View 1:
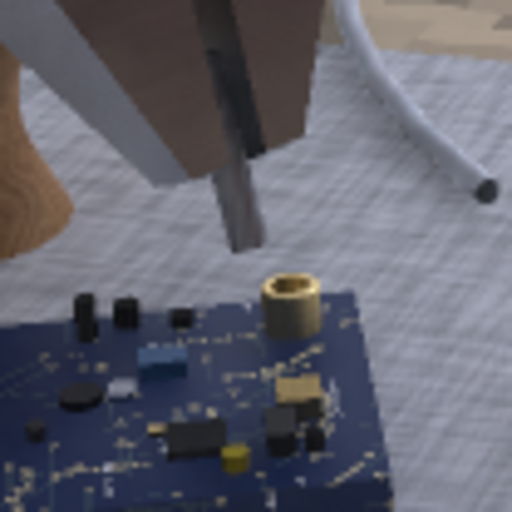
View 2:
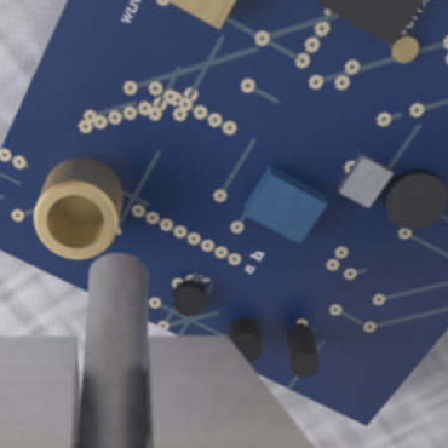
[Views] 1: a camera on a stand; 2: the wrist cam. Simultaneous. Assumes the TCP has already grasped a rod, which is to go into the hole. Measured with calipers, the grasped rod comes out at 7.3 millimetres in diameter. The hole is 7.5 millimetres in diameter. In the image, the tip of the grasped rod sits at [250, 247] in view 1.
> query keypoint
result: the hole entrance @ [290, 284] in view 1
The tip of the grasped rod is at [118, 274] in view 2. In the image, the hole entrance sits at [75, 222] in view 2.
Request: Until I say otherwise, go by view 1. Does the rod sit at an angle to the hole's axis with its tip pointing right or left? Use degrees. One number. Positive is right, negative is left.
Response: 12

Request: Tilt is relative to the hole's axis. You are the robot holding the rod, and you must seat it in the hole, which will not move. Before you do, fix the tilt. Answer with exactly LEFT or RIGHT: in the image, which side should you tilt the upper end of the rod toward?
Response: RIGHT

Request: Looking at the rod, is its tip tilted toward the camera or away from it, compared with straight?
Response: toward

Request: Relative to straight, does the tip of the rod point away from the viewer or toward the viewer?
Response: toward

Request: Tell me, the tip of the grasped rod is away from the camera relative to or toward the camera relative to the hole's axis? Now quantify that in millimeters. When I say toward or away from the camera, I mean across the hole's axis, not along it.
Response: 0 mm

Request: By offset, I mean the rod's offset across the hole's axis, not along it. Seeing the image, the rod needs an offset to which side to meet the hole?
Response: The right

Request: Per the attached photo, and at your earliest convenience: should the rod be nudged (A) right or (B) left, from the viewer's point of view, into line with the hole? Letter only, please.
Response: A
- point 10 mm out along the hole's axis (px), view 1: [287, 235]
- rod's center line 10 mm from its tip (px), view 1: [236, 195]
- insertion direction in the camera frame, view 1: [-0.02, 0.95, 0.32]
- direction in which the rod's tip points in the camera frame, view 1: [0.24, 0.97, 0.09]
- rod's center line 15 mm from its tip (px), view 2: [115, 371]
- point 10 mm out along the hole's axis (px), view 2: [65, 256]
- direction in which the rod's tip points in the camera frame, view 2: [0.03, -0.78, 0.62]
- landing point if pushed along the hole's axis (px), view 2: [124, 244]
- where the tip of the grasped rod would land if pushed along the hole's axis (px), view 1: [252, 288]
